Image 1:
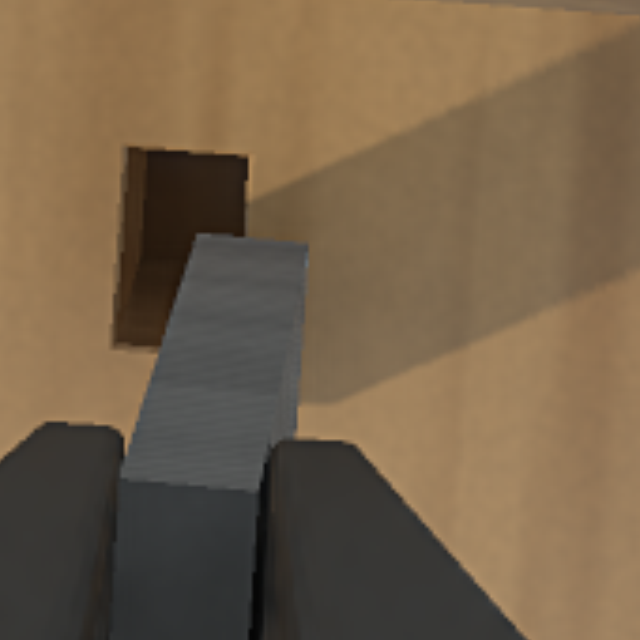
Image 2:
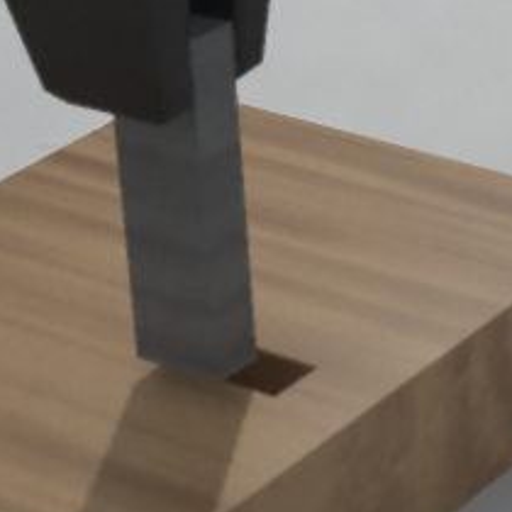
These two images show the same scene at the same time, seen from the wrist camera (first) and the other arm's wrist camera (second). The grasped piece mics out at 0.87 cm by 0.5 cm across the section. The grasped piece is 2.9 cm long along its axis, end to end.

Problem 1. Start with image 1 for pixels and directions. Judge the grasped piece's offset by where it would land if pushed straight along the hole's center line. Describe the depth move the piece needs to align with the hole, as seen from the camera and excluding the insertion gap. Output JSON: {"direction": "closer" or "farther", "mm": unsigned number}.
{"direction": "closer", "mm": 2.6}
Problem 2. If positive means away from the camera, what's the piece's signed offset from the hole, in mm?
+2.6 mm
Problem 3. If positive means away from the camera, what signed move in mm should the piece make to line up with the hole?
-2.6 mm
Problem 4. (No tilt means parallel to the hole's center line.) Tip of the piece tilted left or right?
Right
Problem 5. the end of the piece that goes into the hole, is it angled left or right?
right
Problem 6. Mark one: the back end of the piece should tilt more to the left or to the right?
right
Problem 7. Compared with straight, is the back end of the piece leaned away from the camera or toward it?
Away from the camera
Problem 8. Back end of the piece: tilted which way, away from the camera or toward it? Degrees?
Away from the camera, 2°
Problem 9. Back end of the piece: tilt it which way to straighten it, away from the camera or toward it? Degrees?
Toward the camera, 2°
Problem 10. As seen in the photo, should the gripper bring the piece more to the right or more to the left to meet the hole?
It should bring it more to the left.
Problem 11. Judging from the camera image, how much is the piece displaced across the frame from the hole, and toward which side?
3.6 mm toward the right
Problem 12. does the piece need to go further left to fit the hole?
yes
